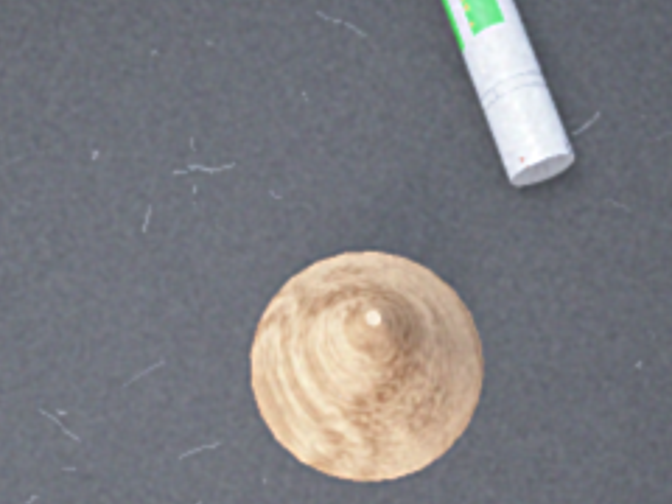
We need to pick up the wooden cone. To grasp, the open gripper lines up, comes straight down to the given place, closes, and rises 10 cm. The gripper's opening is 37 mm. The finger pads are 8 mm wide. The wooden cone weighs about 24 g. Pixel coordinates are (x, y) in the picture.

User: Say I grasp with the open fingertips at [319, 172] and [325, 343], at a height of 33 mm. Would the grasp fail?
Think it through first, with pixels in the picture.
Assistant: Way in: a finger hits the wooden cone at [351, 336].
Answer: Yes
